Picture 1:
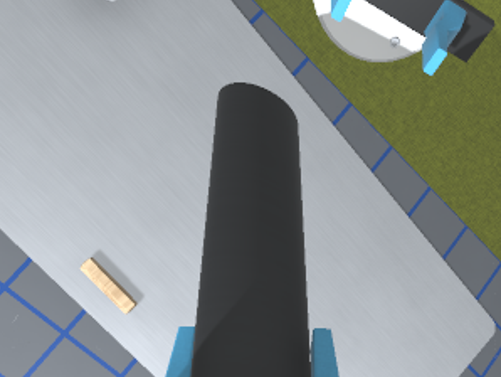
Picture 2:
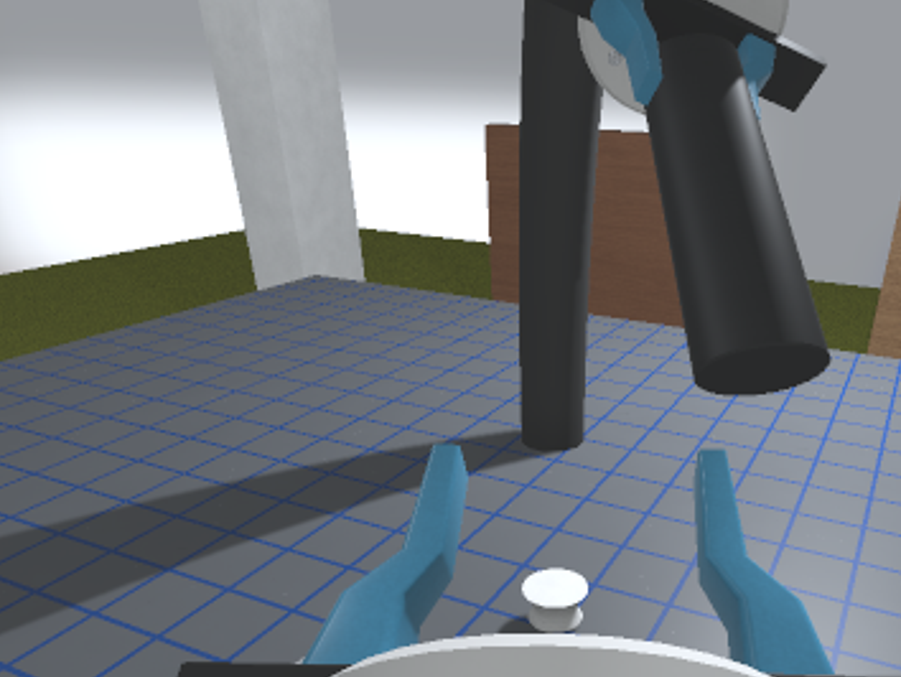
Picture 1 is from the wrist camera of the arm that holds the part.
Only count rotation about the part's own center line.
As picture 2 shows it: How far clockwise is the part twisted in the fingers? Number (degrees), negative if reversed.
-29

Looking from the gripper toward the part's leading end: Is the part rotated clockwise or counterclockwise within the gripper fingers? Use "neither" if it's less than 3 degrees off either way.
Clockwise

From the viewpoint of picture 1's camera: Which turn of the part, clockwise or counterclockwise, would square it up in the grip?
Counterclockwise

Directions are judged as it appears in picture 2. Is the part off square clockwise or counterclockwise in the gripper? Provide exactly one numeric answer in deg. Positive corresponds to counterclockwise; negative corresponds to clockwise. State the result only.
29
